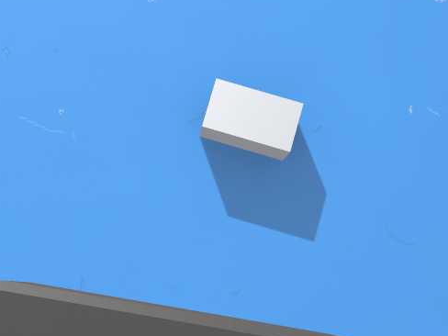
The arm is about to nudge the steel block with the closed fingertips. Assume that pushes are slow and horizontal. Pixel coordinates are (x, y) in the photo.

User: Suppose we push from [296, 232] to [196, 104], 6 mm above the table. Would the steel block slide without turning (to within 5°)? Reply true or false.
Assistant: false
